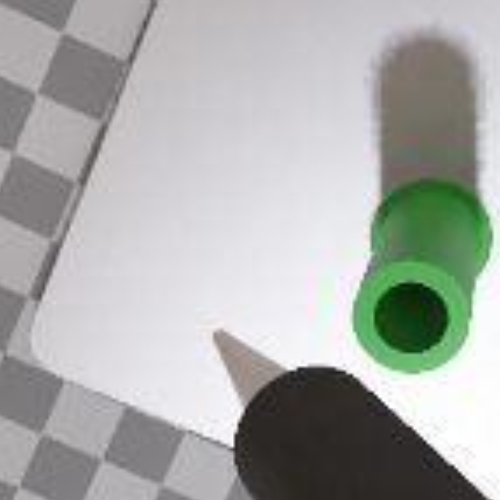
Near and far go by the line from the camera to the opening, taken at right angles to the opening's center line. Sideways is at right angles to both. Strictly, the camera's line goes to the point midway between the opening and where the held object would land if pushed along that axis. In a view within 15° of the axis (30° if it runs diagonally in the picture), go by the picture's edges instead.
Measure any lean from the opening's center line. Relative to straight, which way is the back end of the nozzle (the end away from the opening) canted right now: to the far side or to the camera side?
Camera side
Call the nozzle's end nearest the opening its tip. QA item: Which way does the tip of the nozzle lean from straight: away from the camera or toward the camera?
The tip leans 14° away from the camera.
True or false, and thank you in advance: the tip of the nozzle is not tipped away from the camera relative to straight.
False
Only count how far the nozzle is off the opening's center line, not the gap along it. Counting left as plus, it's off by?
22.8 mm
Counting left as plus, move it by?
-22.8 mm
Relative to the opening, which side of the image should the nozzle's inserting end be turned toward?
Right
